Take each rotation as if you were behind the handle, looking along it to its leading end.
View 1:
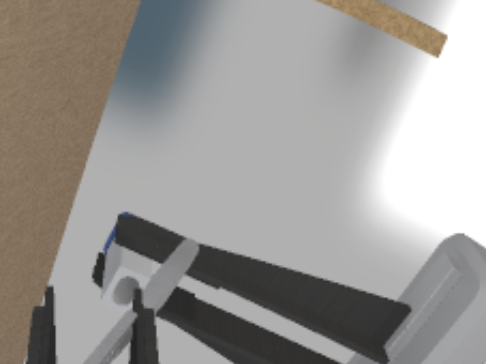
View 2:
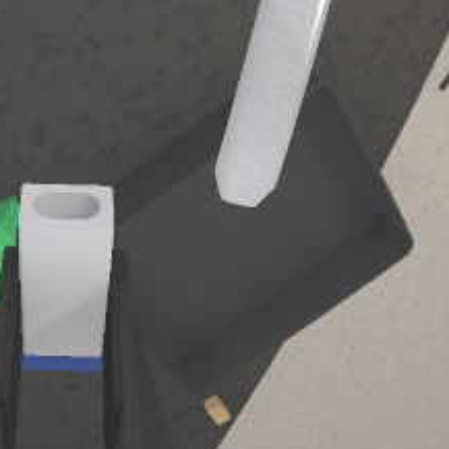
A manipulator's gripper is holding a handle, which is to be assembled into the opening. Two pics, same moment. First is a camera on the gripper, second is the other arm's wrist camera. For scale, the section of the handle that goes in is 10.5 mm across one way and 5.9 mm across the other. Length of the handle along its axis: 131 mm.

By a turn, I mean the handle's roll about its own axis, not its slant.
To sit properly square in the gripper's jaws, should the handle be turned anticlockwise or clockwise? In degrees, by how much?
26° anticlockwise
